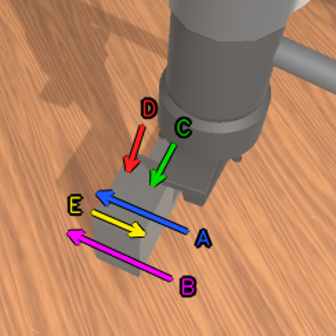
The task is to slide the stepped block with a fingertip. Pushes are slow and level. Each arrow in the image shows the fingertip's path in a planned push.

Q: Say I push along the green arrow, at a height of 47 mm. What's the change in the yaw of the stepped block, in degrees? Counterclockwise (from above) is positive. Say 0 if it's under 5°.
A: 0
